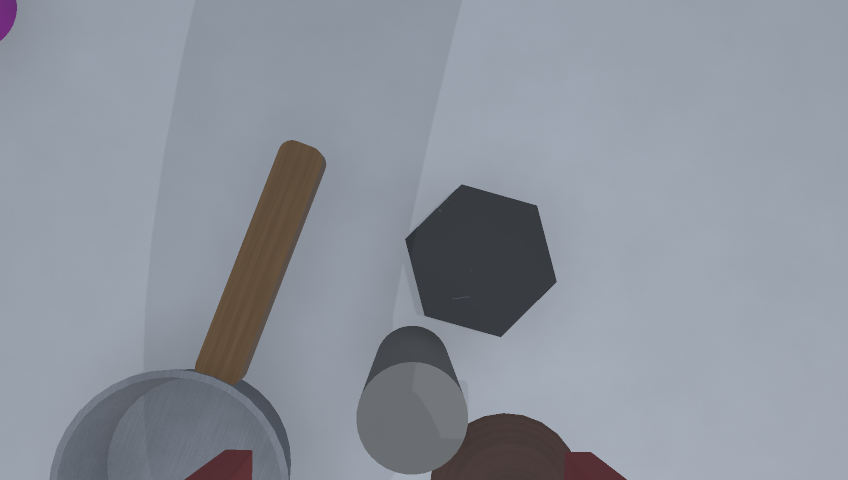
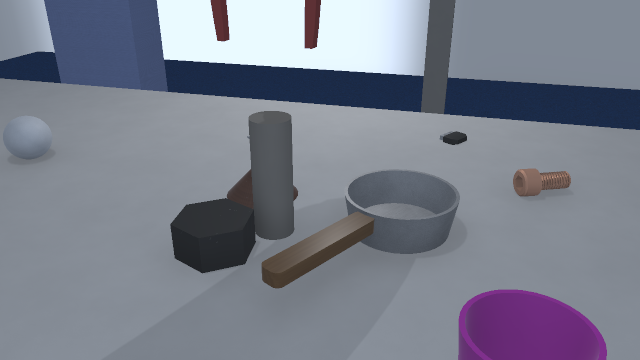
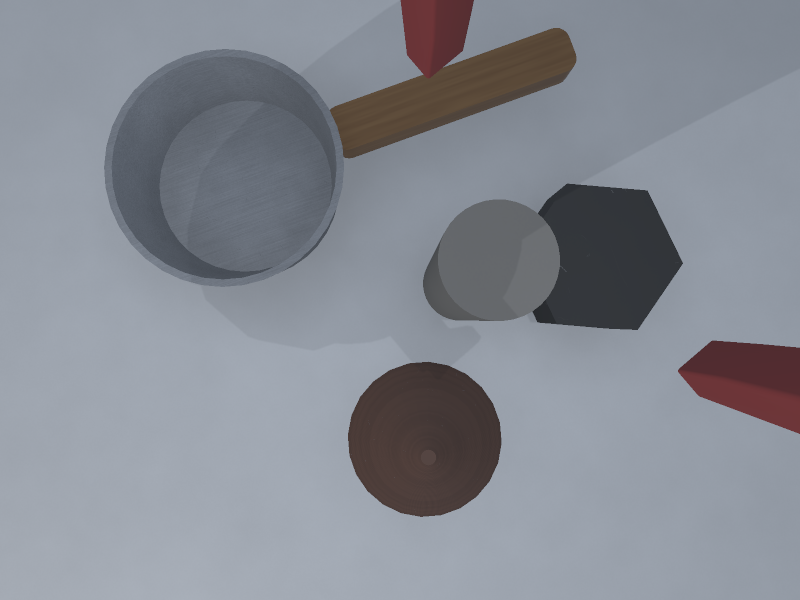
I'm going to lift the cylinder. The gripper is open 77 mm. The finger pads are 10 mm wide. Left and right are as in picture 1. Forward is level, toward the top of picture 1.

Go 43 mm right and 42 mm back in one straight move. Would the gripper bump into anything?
No.
